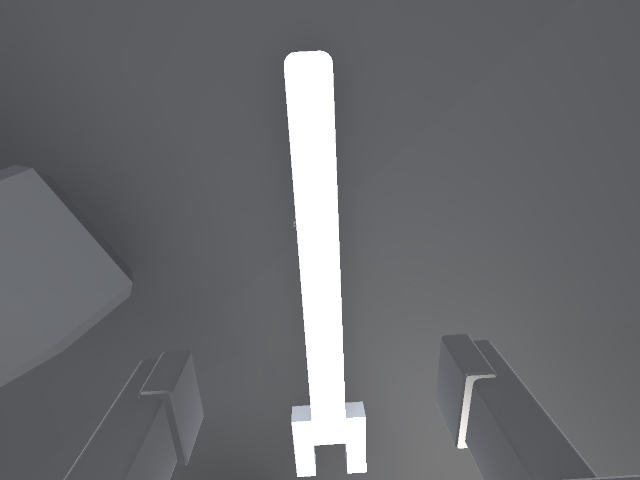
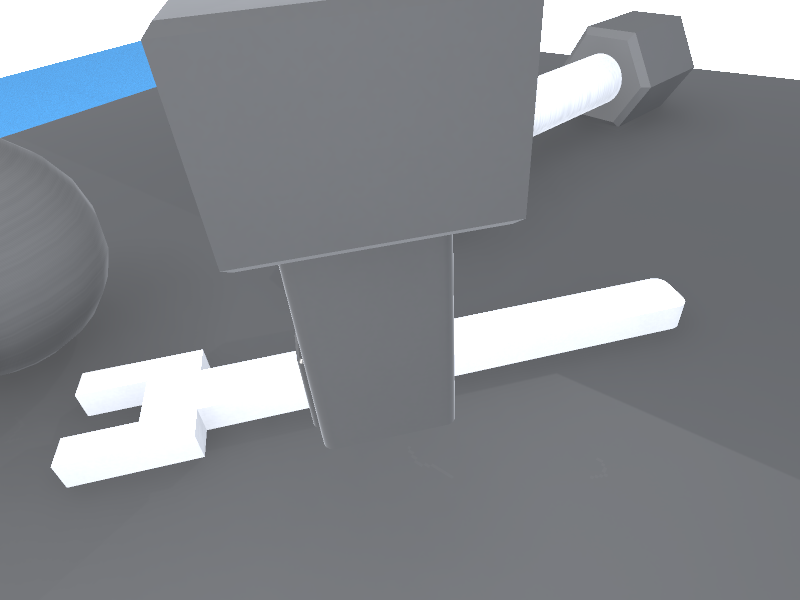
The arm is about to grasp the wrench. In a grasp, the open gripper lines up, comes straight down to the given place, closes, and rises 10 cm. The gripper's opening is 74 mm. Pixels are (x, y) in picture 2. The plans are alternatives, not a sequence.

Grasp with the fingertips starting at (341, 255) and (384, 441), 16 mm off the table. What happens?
The fingers miss it, and close on air.

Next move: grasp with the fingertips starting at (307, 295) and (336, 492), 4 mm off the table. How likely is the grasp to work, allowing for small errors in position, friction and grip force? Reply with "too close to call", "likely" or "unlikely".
likely

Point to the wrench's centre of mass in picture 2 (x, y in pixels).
(367, 365)

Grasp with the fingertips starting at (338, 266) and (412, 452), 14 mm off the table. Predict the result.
The fingers miss it, and close on air.

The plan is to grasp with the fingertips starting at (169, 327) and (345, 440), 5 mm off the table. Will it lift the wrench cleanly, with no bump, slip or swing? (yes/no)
no

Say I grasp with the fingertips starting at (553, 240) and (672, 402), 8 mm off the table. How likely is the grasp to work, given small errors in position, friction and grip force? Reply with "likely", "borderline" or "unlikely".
borderline
